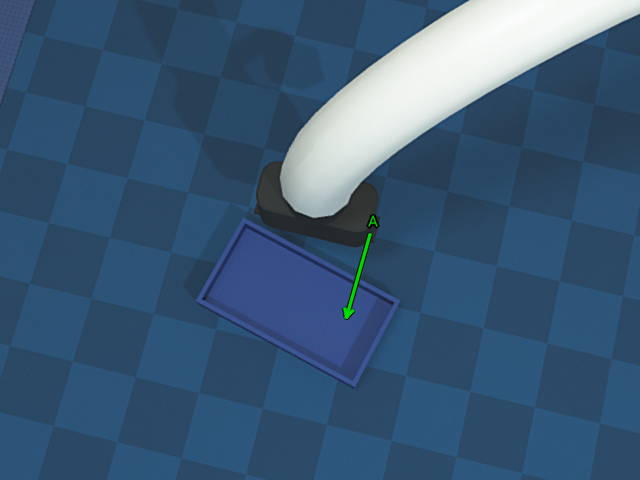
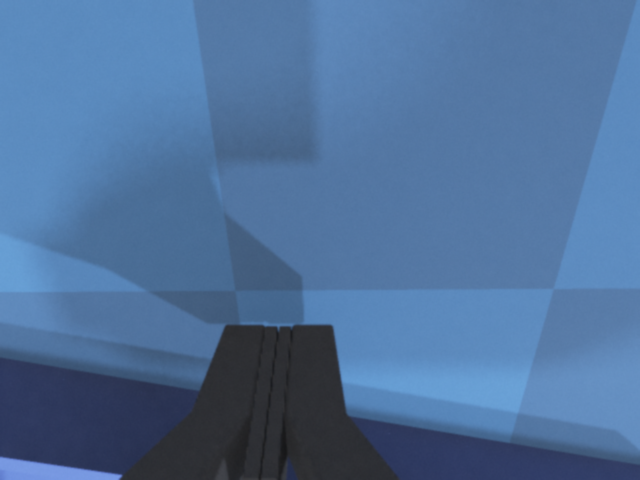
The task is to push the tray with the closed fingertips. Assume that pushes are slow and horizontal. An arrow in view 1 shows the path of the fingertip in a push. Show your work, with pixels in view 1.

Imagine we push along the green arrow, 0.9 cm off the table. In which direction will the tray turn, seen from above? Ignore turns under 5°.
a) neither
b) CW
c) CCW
Center of mass: (298, 303)
Path: (370, 234) to (346, 317)
Looking along the push, its line passes 4.6 cm left of the center of mass.
Pushing on the left turns it clockwise.
Answer: b
